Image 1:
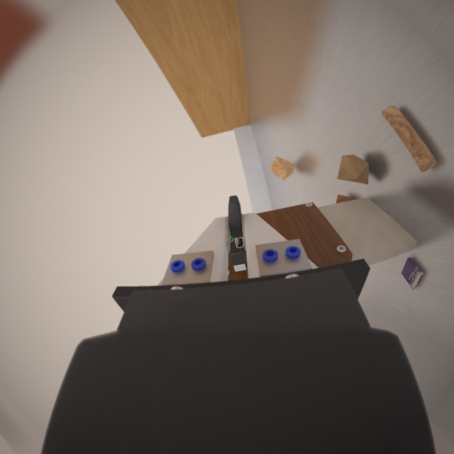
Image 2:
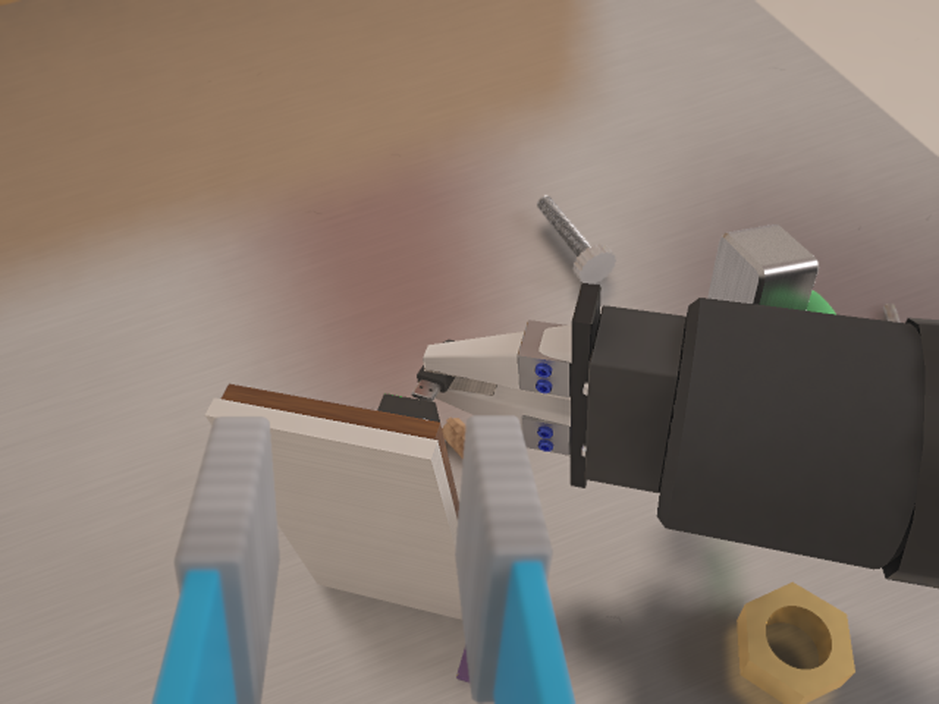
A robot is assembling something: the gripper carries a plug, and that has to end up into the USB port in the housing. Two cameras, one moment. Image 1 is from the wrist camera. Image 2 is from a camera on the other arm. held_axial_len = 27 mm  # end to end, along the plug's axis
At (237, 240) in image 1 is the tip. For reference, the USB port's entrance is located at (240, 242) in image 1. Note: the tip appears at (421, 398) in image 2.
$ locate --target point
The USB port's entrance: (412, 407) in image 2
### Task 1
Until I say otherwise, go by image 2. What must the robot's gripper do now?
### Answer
Swing the plug's rear end 11 deg left and 5 deg toward the camera, pivoting on its tip. Move the plug 1.8 mm left and 1.6 mm away from the camera. Then slide it straight in.
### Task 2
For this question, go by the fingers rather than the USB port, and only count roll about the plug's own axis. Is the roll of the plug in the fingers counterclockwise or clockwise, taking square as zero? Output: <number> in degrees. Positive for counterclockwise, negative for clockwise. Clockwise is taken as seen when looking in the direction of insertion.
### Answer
0
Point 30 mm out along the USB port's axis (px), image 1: (227, 196)
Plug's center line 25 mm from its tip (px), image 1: (233, 203)
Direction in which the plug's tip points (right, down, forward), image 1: [0.10, 0.76, 0.64]
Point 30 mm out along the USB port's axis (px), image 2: (438, 338)
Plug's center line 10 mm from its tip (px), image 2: (434, 377)
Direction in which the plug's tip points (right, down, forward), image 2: [-0.42, 0.65, -0.63]
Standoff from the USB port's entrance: 3.6 mm
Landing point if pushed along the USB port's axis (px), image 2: (418, 406)
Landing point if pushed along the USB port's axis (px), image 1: (238, 245)
